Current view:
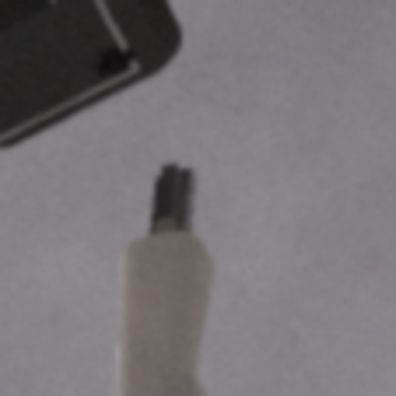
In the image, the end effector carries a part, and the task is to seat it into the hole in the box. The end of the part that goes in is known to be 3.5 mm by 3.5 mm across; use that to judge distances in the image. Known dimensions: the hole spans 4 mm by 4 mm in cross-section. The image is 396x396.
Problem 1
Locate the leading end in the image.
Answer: (176, 176)
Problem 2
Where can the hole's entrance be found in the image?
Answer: (114, 62)
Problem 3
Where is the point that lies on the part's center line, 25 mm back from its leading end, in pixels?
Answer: (156, 371)
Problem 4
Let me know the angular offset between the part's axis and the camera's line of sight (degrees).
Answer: 40.0°
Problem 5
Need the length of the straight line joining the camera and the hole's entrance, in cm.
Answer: 16.5 cm
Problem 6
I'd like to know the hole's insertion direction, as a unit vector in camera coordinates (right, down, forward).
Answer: [-0.30, -0.78, 0.55]
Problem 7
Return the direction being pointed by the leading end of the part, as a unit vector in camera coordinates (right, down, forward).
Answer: [0.08, -0.72, 0.69]
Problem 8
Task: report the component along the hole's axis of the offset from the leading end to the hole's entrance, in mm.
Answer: 15.1 mm
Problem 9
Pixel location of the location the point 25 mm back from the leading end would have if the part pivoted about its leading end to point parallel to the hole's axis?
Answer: (266, 389)
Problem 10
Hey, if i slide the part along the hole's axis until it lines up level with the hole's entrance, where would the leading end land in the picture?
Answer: (128, 65)
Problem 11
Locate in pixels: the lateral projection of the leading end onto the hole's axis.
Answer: (161, 174)
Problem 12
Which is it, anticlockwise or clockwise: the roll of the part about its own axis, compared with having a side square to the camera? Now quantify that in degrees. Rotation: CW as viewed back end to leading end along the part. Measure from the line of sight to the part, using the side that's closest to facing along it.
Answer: Unclear from this view: probably between 16.0° anticlockwise and 50.0° anticlockwise. A closer look or another angle would help.
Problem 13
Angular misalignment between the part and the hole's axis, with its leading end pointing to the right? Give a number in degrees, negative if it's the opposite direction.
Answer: 18.1
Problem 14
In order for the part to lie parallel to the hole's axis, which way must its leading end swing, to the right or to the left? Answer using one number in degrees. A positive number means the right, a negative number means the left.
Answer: -18.1
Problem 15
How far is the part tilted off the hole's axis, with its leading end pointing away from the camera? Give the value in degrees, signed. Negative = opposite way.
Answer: 15.1
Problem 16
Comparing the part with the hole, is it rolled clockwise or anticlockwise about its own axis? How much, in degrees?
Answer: Hard to tell from this view: probably between 4.0° clockwise and 30.0° anticlockwise. I'd look again from closer, or from another side.
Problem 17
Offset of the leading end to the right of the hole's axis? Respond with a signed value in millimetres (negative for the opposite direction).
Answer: 1.2
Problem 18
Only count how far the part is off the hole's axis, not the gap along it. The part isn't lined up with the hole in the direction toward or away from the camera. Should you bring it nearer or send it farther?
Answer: Nearer
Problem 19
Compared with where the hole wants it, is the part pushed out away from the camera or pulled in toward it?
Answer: Pushed out
